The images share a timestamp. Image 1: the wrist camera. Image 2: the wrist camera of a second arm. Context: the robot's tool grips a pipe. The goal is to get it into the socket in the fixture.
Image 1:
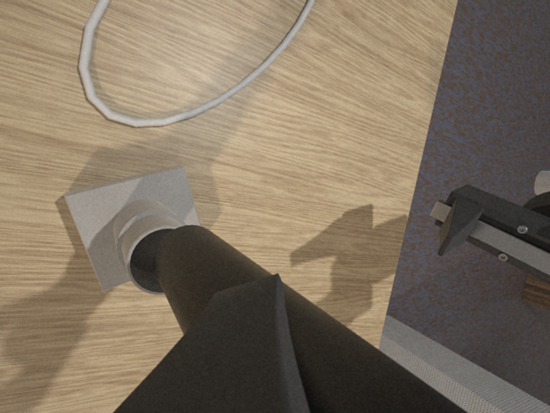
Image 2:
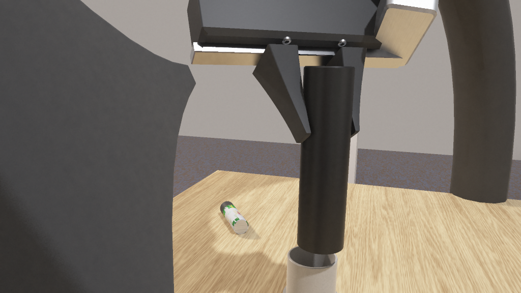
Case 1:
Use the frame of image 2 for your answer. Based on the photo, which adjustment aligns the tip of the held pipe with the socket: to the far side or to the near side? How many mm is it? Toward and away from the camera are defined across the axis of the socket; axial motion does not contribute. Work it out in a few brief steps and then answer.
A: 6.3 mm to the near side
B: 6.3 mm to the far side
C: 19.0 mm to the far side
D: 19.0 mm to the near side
Image 2: leading end at (320, 243), socket at (312, 255)
Image 1: leading end at (189, 258), socket at (166, 260)
Let g be the gap along the axis, d the offset away from image 2's camera, and s the offset to the right in image 2
s ≈ 4.0 mm
In image 2 it looks 6.9 mm out along the axis: 0.89 g + 0.46 d = 6.9
In image 1 it looks 7.4 mm across the axis (right is positive): -0.86 d + 0.5 s = 7.4
Solving: g = 11.0 mm, d = -6.3 mm
So: B
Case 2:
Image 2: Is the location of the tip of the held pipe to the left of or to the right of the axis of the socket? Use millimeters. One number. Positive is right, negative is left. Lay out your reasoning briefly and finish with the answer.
Leading end at (320, 243), socket at (312, 255)
Gap along the axis ≈ 11.0 mm
Pushed straight in, it lands at (319, 261)
Its miss has a component of 7.1 px right
Scale that way ≈ 1.76 px/mm
Offset = 7.1 / 1.76 = 4.0 mm
So: 4.0
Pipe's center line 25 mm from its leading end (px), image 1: (209, 282)
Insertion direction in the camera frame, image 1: [-0.50, -0.15, 0.85]
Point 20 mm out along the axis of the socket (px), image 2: (313, 223)
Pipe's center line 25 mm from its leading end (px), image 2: (322, 201)
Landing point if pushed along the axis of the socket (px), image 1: (182, 250)
